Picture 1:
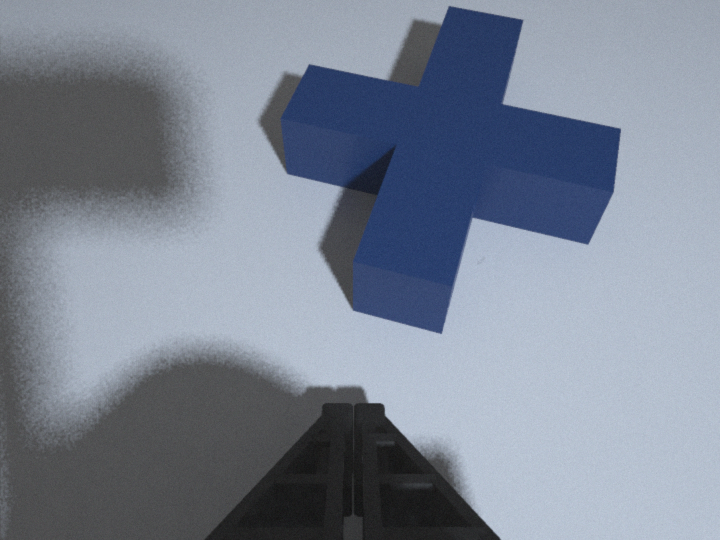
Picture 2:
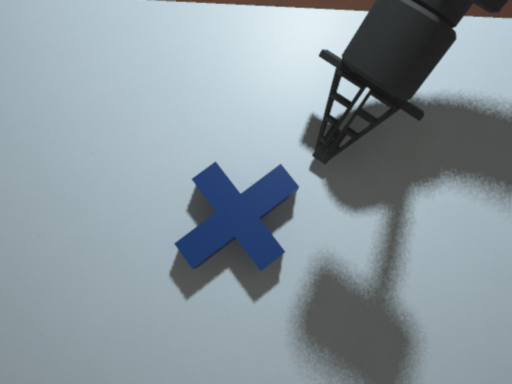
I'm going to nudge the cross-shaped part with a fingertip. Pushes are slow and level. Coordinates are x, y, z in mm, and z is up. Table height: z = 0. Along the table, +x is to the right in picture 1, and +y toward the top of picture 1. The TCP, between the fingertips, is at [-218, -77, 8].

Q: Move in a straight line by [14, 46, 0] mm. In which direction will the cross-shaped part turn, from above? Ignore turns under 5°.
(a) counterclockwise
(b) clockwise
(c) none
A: c

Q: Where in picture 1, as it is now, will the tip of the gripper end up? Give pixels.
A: [406, 254]
